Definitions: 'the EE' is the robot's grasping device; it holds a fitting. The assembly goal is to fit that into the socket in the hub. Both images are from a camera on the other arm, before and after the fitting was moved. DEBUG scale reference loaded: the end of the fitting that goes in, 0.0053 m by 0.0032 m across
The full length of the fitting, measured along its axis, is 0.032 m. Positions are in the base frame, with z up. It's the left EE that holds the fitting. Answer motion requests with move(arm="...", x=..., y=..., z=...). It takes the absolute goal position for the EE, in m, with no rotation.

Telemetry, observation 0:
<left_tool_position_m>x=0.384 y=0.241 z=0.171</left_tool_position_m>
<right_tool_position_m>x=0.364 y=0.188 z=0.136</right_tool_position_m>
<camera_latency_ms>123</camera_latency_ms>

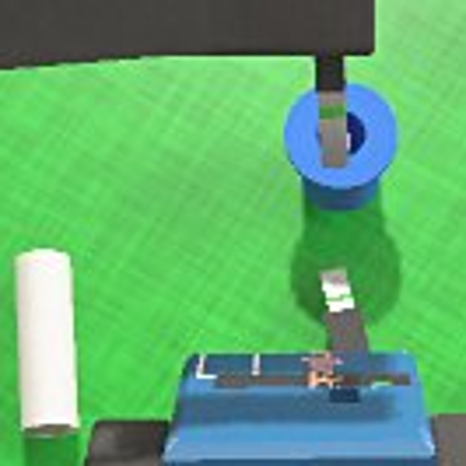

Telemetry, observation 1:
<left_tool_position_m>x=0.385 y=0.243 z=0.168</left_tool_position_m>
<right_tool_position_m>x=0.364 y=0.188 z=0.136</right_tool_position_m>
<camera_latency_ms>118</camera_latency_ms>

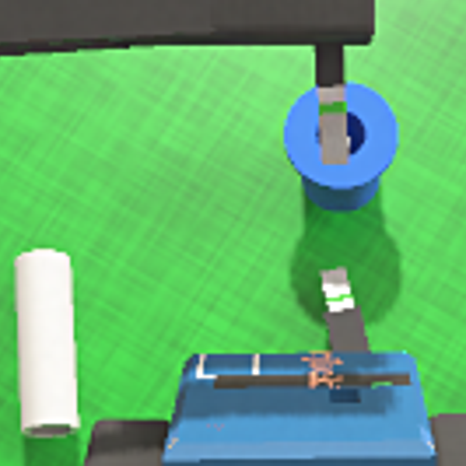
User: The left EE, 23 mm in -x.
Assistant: move(arm="left", x=0.362, y=0.243, z=0.168)
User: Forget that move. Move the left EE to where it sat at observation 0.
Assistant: move(arm="left", x=0.384, y=0.241, z=0.171)
